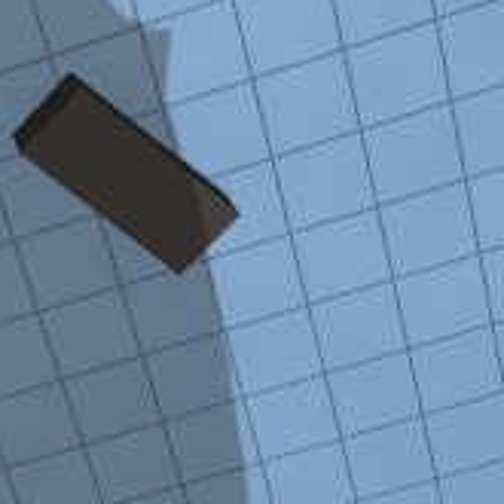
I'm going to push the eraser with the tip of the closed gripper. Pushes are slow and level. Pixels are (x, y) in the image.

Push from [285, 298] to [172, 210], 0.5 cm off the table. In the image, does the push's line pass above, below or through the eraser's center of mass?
Through it

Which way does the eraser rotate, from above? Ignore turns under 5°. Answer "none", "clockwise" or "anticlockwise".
none
